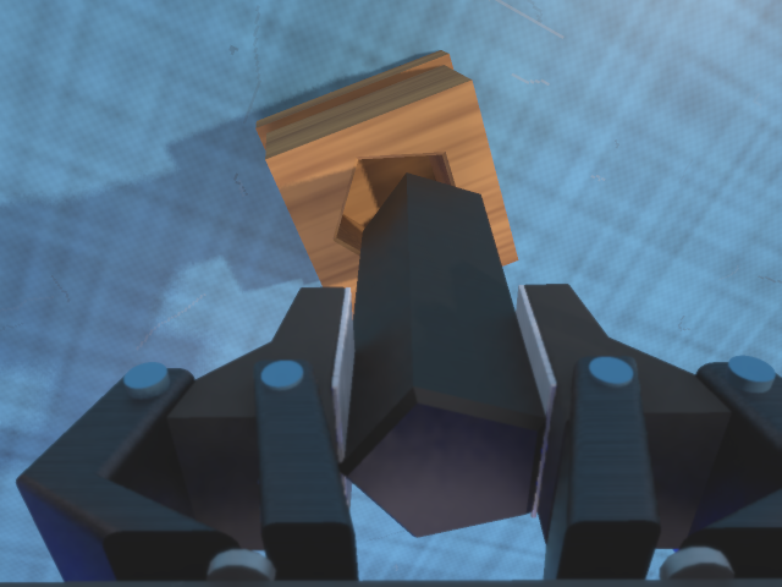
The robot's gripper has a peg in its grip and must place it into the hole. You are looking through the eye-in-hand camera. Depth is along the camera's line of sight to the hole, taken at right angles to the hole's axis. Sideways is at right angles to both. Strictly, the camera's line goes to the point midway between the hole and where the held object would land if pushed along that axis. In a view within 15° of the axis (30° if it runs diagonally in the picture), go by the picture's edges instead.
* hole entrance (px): (401, 213)
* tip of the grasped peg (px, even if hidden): (426, 228)
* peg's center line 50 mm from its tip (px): (439, 374)
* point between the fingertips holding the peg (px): (433, 349)
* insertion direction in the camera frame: [-0.17, -0.45, 0.88]
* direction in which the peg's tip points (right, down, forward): [0.01, -0.53, 0.85]
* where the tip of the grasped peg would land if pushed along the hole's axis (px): (417, 213)
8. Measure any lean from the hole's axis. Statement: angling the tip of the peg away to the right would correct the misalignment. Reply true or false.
false
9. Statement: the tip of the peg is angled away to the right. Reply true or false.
true
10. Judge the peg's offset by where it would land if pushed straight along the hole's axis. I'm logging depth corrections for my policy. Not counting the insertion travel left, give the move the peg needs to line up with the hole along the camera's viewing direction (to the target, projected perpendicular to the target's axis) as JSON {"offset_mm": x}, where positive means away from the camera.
{"offset_mm": -1.9}
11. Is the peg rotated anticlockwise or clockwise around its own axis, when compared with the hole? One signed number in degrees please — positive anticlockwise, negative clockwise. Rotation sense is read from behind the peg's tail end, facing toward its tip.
-17
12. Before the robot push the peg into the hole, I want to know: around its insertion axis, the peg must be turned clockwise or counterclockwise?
Counterclockwise
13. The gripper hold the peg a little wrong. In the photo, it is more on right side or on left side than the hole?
Right side
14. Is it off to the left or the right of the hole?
right
